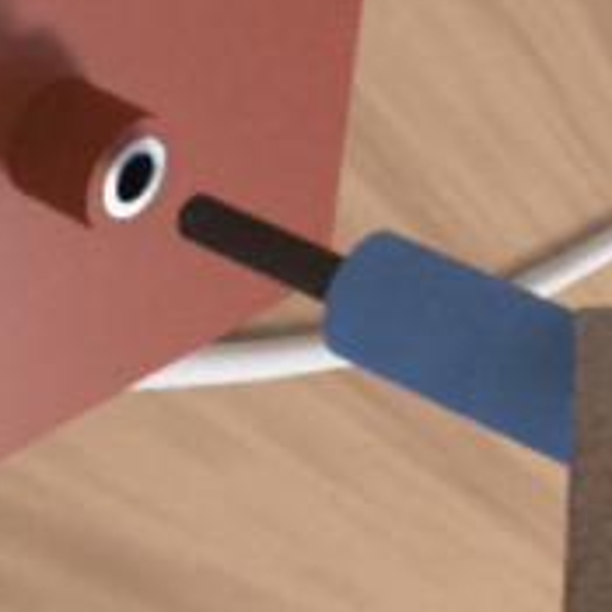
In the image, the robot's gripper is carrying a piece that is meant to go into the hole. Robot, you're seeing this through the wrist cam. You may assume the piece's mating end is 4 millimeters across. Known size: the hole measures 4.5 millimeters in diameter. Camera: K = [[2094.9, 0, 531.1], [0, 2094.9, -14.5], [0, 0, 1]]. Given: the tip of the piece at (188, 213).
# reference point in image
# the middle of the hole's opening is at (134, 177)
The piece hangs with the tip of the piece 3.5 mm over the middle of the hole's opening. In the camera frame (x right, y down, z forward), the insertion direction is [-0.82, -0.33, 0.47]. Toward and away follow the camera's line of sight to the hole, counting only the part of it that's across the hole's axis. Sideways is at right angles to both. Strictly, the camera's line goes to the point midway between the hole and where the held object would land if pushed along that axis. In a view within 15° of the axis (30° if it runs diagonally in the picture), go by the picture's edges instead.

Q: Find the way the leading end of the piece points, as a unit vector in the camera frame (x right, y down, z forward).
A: [-0.83, -0.29, 0.48]
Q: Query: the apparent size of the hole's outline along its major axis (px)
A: 57 px
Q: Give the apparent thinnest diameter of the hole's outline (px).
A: 33 px
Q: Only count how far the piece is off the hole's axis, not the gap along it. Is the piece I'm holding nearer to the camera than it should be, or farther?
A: It's farther than it should be.
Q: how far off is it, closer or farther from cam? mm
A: farther, 4.1 mm
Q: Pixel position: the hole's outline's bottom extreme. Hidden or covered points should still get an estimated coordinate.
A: (120, 202)
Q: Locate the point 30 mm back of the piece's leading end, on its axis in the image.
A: (493, 351)
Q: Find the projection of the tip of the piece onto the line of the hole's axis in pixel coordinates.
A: (166, 193)
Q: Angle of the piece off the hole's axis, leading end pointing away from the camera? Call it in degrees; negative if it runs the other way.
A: 1
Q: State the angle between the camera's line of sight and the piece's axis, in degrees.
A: 55 deg
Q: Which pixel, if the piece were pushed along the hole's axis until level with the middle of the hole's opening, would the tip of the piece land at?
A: (157, 197)
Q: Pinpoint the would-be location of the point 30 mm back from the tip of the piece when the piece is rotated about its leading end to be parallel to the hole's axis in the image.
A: (489, 368)
